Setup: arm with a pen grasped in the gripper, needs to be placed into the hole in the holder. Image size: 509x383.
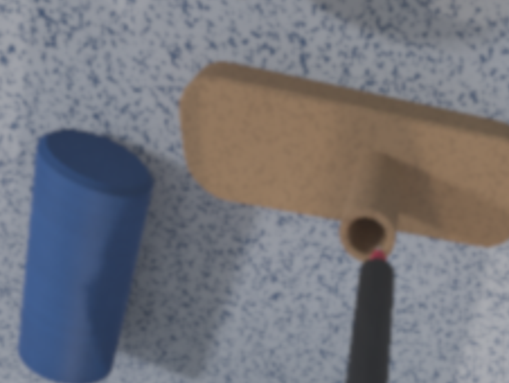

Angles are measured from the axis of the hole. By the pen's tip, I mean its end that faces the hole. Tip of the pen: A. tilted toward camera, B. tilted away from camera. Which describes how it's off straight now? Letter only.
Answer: A
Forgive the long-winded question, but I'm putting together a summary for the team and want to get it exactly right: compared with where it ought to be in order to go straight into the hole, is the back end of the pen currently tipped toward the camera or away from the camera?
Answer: Away
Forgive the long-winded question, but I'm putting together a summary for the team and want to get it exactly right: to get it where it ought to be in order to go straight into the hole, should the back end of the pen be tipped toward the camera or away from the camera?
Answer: Toward
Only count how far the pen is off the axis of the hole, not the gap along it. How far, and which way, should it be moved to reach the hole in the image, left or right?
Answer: 3.7 mm left
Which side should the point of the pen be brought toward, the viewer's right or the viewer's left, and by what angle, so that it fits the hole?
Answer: The viewer's right, 2°
